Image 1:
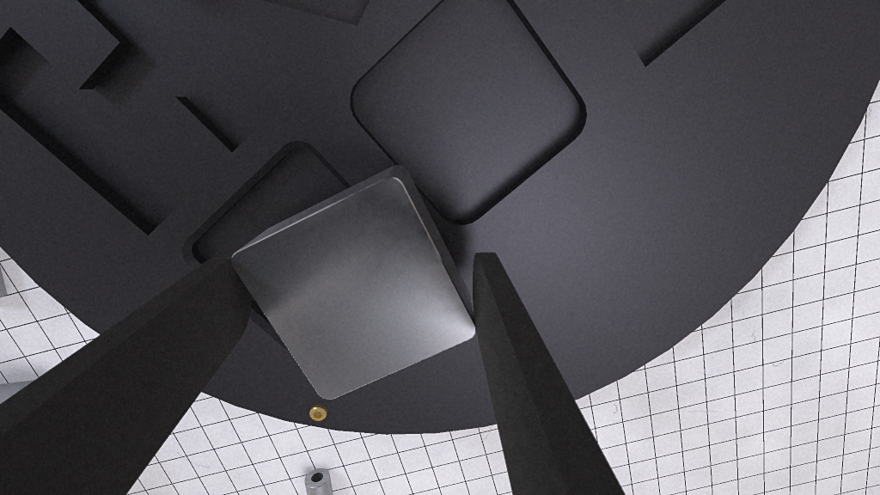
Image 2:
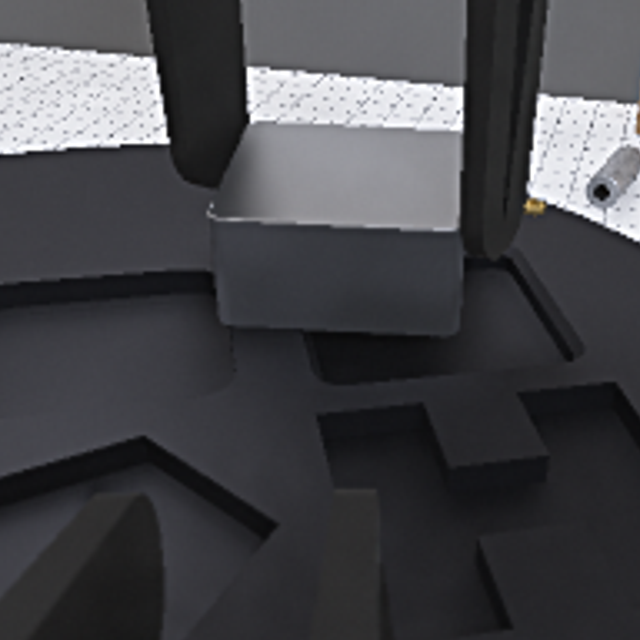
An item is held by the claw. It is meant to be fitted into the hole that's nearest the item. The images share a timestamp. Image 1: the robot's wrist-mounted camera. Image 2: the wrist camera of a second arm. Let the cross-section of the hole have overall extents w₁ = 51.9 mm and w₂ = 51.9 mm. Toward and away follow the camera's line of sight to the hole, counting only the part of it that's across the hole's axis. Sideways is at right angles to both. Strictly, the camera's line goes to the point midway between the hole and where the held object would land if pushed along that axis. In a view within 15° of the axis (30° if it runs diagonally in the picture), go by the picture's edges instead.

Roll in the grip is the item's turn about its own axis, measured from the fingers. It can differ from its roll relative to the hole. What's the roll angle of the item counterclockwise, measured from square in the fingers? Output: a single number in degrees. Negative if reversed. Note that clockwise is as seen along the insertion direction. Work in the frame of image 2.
25.5
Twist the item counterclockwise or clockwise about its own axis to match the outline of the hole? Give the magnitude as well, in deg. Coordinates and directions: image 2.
14.8 degrees counterclockwise
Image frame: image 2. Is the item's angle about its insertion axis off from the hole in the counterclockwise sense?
No.
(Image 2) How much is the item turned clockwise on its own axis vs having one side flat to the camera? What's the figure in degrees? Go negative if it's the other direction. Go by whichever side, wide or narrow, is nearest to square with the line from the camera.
5.9
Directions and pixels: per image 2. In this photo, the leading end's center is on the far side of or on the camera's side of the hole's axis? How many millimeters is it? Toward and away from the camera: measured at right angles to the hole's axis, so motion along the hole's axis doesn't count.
12.6 mm to the far side
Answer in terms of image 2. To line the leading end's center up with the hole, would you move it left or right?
right
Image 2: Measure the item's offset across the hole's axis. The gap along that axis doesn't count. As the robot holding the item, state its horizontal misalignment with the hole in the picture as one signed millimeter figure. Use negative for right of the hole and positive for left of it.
+17.1 mm
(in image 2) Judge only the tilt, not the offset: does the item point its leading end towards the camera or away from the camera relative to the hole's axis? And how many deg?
2.1 degrees away
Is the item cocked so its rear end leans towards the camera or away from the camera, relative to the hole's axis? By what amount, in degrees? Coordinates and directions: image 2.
2.1 degrees towards
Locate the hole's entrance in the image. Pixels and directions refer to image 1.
(302, 259)
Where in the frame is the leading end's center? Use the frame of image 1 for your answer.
(369, 267)
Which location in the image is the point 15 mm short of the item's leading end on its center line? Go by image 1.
(362, 285)
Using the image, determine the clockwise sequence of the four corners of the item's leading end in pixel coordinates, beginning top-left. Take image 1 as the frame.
(259, 232), (403, 160), (473, 299), (340, 359)
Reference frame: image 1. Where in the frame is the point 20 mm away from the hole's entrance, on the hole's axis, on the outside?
(284, 284)
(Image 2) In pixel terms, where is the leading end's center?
(349, 272)
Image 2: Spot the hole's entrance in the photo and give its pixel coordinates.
(427, 305)
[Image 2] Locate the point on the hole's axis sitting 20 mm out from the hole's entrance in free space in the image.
(429, 217)
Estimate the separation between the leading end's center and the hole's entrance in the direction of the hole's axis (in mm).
1.4
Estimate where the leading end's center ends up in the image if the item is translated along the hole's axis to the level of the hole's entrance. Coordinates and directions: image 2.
(349, 278)
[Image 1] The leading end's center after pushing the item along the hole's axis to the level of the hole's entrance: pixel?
(369, 265)
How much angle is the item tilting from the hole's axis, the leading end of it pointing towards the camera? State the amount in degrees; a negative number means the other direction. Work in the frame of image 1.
-0.5
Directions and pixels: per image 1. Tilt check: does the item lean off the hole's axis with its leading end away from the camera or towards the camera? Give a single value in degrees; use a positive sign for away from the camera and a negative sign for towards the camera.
0.5
